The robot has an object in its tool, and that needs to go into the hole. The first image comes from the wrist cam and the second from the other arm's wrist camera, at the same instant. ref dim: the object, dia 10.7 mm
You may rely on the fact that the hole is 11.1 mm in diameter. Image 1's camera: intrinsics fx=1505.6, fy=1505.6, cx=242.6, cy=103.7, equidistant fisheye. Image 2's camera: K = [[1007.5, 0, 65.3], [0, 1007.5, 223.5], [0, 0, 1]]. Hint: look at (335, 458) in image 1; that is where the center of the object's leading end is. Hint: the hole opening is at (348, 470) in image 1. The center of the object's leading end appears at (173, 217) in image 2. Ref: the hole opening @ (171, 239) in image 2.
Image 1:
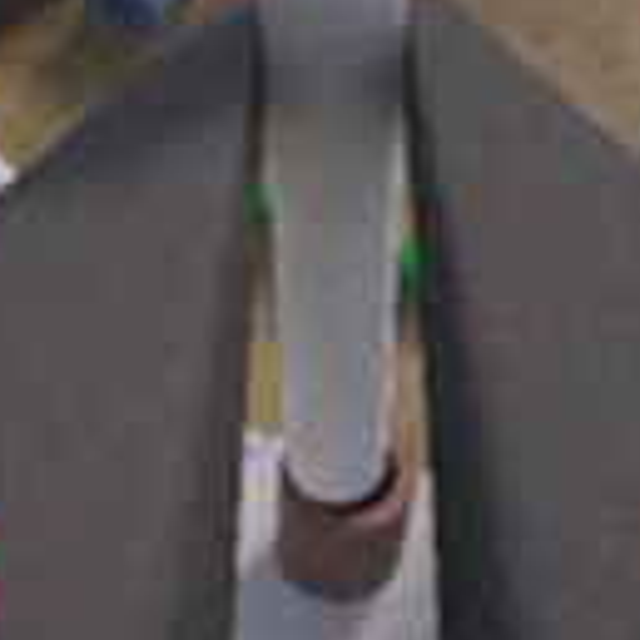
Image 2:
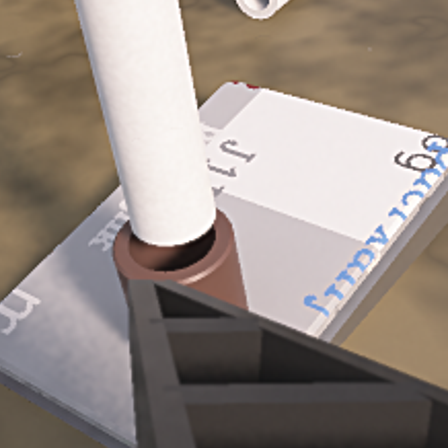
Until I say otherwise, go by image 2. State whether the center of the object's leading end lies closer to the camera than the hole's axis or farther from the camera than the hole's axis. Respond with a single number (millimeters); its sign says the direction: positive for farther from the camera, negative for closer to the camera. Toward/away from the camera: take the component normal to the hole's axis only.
1.3
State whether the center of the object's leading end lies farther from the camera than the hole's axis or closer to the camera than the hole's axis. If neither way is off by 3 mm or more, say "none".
none
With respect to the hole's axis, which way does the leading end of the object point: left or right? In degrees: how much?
left, 1°
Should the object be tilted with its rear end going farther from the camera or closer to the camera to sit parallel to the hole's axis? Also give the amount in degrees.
closer, 3°
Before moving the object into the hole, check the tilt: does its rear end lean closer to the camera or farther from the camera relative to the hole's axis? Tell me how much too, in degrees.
farther, 3°
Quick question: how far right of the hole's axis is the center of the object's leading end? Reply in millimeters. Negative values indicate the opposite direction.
0.8
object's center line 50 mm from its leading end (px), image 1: (334, 160)
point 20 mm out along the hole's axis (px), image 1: (360, 372)
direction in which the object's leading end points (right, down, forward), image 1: [0.05, 0.68, 0.73]
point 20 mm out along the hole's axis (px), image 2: (140, 113)
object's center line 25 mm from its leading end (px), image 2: (135, 43)
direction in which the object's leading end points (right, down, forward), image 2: [0.23, 0.76, 0.61]
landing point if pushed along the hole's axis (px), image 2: (176, 231)
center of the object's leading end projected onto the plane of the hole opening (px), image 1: (334, 469)
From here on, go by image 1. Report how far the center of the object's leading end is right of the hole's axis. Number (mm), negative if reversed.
-1.5
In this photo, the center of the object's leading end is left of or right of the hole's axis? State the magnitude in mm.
left, 1.5 mm
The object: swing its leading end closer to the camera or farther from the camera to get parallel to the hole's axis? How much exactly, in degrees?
closer, 1°
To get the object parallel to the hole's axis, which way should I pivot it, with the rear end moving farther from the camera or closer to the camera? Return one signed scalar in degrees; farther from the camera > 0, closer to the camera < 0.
1
